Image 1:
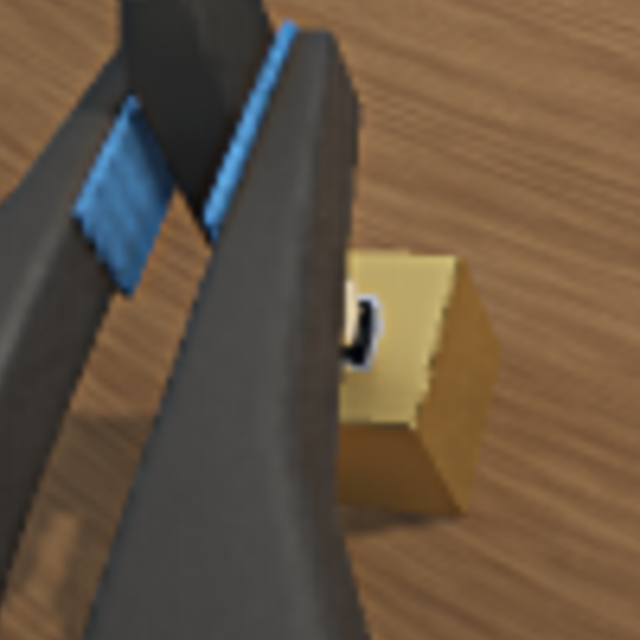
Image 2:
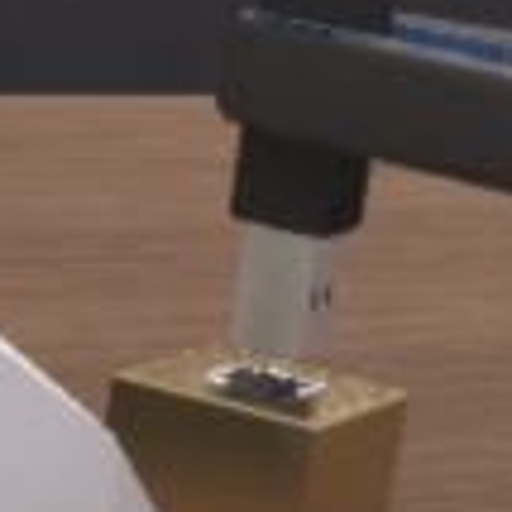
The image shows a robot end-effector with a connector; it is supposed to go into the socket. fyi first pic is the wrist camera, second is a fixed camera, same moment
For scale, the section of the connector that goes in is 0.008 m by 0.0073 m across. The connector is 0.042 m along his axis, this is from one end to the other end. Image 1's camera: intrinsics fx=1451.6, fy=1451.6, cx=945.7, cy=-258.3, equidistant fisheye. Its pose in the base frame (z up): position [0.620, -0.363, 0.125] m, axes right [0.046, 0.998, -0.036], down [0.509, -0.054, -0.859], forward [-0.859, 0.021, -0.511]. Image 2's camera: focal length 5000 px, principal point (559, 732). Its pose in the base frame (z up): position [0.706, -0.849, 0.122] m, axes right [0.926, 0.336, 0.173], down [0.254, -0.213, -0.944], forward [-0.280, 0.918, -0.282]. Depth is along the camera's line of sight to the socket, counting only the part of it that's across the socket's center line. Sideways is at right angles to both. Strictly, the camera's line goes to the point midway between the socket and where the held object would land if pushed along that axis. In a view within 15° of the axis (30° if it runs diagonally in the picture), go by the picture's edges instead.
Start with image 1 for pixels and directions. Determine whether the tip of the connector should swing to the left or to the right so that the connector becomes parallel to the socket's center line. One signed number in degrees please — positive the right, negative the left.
1
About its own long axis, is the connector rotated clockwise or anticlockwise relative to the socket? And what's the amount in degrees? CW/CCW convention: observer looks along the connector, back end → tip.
anticlockwise, 3°
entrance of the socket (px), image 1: (335, 330)
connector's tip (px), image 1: (320, 314)
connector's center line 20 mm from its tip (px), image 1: (250, 167)
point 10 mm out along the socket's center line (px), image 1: (301, 264)
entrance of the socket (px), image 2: (263, 381)
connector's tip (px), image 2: (276, 348)
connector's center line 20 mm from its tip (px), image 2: (307, 137)
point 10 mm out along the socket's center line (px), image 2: (279, 278)
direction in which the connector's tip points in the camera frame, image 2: [-0.16, 0.95, 0.27]
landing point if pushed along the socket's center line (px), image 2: (270, 383)
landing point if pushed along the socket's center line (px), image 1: (332, 336)
